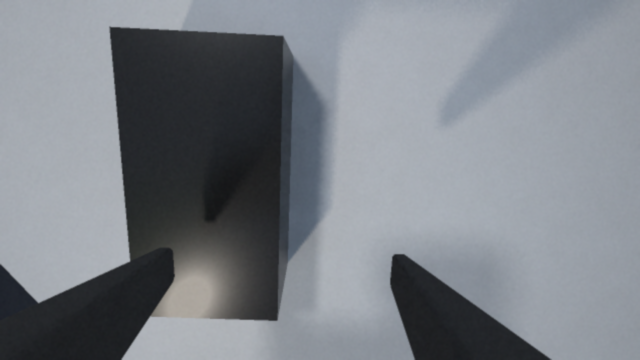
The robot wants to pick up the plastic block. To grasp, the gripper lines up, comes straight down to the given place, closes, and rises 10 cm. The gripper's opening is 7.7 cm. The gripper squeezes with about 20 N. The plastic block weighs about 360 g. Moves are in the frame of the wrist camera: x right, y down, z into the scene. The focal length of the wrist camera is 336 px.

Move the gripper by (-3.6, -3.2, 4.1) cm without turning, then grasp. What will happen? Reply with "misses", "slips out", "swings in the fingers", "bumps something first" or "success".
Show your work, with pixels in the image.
Open fingertips: (135, 175) and (297, 180)
Their height above the table: 2.7 cm
Way in: clear.
The fingers overlap it by 2.7 cm from their tips.
Width at the pads: 6.1 cm
Once gripped, the pads press on it head-on.
Weight: about 360 g
Center of mass: (221, 174), 0.2 cm horizontally from the middle of where it's gripped
The pads can hold that.
Answer: success

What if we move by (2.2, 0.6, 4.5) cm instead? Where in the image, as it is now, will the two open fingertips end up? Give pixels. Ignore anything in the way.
(260, 253) and (417, 258)
